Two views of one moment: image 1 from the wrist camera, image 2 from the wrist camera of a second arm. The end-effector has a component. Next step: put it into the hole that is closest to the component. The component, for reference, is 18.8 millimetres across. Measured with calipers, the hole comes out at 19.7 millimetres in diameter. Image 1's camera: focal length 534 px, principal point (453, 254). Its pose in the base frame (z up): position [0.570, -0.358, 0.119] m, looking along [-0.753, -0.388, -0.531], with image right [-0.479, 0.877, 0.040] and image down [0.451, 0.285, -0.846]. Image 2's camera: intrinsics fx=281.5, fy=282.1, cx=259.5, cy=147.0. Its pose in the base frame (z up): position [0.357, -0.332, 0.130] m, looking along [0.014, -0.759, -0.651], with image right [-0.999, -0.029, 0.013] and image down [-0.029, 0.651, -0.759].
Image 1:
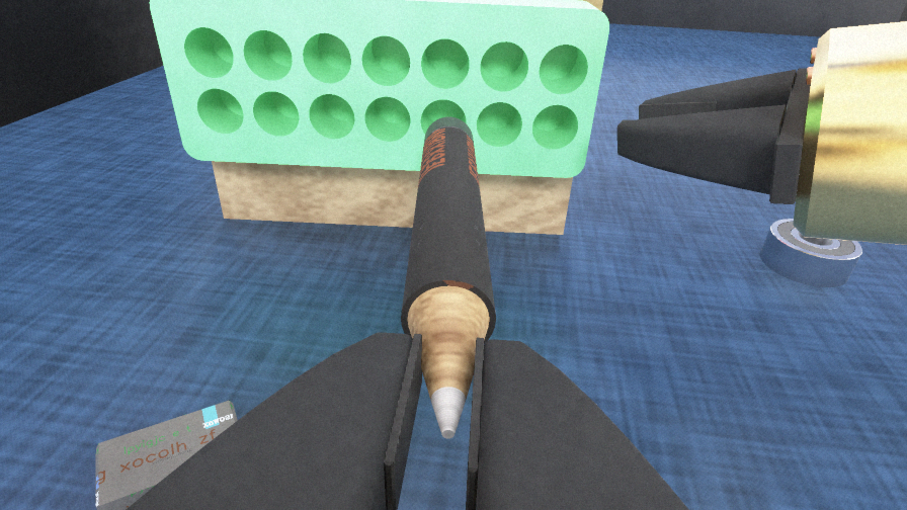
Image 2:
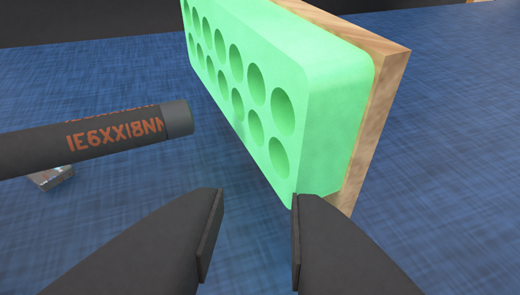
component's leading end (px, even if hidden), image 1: (448, 140)
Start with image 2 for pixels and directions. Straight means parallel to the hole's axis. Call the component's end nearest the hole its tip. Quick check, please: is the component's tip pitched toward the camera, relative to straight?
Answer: No
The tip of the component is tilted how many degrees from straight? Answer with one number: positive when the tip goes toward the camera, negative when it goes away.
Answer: -3°
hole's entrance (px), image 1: (443, 122)
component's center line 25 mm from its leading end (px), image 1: (448, 162)
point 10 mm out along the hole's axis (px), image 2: (220, 109)
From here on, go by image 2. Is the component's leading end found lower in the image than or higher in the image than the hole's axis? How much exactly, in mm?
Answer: 0.1 mm higher
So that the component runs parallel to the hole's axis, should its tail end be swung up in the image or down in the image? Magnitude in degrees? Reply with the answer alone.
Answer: 1° down
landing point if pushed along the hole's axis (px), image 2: (239, 104)
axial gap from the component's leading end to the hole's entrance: 28.0 mm
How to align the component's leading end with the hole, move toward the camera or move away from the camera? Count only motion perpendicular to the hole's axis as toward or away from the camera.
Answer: away
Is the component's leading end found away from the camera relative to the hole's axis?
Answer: no
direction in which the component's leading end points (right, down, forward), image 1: [-0.01, -0.49, 0.87]
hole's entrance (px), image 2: (237, 105)
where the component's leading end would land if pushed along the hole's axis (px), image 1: (451, 117)
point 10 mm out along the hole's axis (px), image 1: (442, 130)
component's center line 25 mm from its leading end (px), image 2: (138, 127)
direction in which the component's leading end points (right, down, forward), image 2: [0.89, -0.26, 0.38]
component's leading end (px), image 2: (189, 116)
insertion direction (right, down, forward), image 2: [0.90, -0.27, 0.33]
